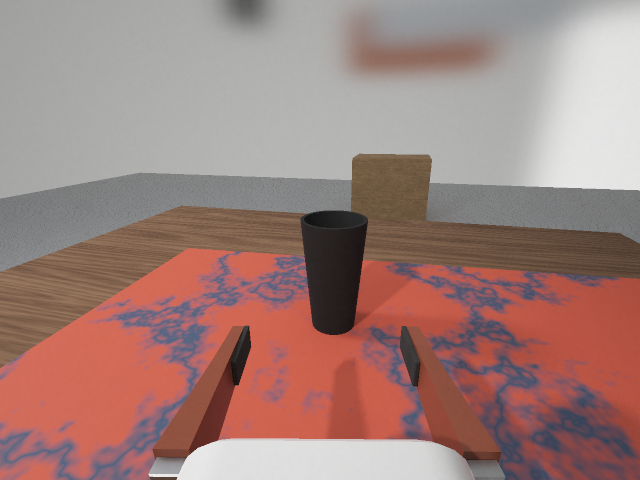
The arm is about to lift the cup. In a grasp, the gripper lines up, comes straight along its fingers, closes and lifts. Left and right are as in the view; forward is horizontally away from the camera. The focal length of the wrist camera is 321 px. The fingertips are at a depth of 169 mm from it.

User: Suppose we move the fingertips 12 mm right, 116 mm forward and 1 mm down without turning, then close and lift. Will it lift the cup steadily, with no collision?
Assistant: No.

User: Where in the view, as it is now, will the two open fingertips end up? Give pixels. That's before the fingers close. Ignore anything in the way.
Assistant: (291, 253) and (382, 253)

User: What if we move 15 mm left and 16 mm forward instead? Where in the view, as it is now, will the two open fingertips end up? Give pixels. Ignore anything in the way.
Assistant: (230, 318) and (367, 319)

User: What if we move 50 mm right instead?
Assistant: (344, 335) and (495, 335)

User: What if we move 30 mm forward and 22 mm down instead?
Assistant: (262, 336) and (386, 336)

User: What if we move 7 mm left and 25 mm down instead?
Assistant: (242, 373) and (384, 373)

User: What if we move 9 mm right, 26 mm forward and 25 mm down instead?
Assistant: (276, 344) and (401, 344)

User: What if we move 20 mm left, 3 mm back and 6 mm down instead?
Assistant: (211, 349) and (361, 350)

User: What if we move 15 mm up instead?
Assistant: (248, 310) and (402, 311)

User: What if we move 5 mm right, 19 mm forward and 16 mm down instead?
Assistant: (266, 338) and (398, 339)
